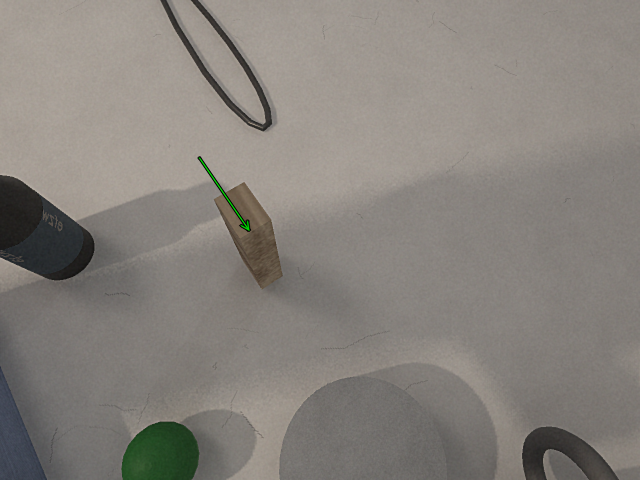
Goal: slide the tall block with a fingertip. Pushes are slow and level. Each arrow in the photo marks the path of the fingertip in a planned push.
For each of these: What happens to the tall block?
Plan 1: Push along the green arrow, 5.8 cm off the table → It starts to tip over.
